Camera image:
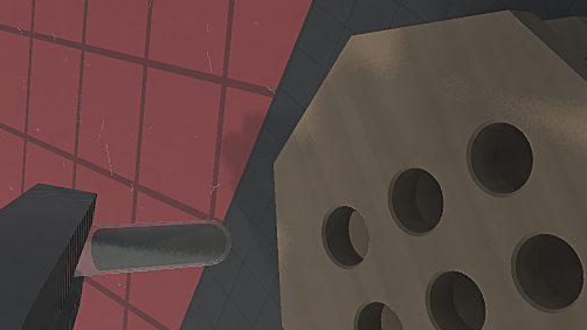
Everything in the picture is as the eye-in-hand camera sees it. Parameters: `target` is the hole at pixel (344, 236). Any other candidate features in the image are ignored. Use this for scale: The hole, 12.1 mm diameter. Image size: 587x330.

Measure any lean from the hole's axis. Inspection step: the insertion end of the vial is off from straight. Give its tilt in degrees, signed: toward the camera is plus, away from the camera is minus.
4°
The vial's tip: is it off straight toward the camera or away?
Toward, by 4°.
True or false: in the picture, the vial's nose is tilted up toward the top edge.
False
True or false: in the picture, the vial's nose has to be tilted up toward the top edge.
True
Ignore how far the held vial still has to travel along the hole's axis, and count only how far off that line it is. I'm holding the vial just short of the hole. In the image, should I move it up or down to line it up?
down
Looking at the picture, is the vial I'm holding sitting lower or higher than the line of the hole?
higher
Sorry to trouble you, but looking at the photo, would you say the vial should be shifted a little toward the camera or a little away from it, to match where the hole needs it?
toward
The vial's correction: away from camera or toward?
Toward the camera.
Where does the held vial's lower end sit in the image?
(227, 241)
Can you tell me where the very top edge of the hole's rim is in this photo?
(339, 206)
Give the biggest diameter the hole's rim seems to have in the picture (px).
61 px
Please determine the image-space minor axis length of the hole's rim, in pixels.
43 px
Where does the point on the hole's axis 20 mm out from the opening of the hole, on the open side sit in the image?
(269, 248)
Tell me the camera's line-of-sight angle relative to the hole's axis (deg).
44°
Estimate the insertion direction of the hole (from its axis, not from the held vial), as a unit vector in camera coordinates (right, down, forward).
[0.77, -0.02, 0.64]
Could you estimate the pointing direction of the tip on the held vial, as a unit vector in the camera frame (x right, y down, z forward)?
[0.82, 0.03, 0.58]
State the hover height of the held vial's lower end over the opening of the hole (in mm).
23.1 mm
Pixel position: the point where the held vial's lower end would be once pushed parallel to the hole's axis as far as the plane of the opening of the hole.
(313, 228)
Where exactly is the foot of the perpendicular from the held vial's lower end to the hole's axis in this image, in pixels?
(257, 250)
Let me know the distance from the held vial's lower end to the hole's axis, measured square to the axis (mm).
8.9 mm
